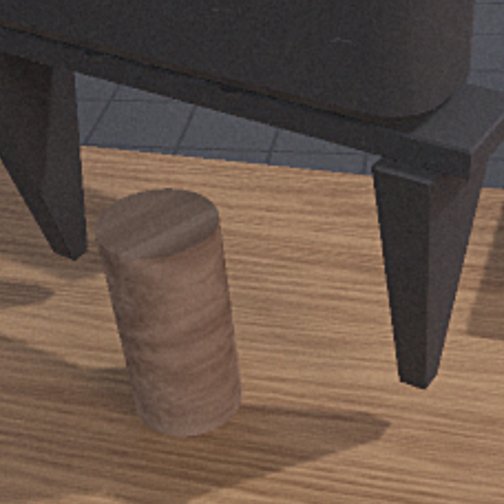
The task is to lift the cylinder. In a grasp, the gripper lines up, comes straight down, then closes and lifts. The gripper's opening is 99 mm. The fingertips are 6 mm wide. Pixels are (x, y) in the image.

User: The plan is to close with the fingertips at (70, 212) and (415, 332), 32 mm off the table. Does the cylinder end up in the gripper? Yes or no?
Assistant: No
